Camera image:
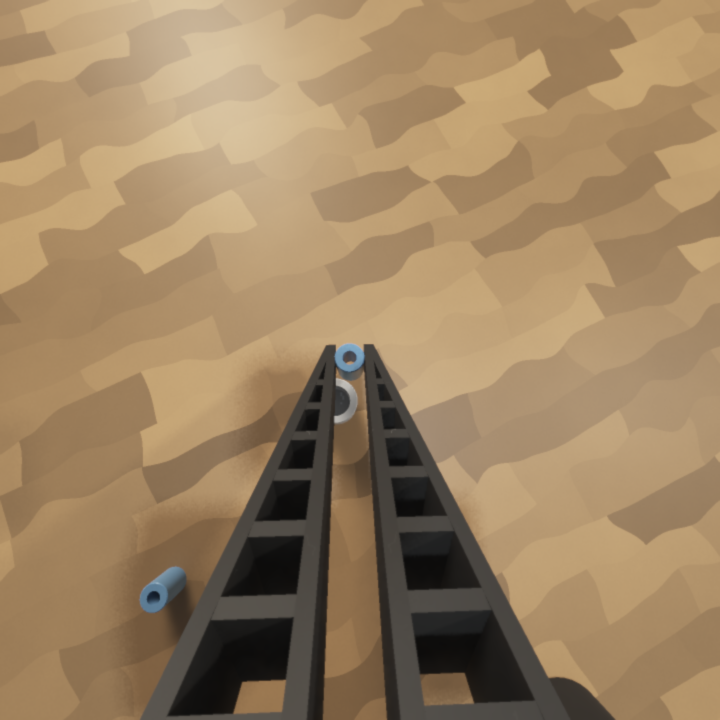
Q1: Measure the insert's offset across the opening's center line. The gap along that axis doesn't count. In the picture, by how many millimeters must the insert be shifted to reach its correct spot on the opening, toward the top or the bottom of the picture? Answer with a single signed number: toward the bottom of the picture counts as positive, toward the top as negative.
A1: +10.9 mm

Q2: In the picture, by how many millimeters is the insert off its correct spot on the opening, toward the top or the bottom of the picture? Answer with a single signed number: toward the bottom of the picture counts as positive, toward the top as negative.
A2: -10.9 mm

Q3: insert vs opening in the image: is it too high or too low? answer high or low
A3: high

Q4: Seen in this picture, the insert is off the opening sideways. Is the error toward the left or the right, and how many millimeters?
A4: Toward the right, 5.6 mm

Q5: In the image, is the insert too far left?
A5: No

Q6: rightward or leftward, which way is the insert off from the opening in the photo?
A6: rightward

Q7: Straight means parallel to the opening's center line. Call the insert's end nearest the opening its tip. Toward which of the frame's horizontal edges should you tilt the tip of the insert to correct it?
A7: Toward the top edge

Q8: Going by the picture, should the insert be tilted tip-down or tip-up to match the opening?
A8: tip-up
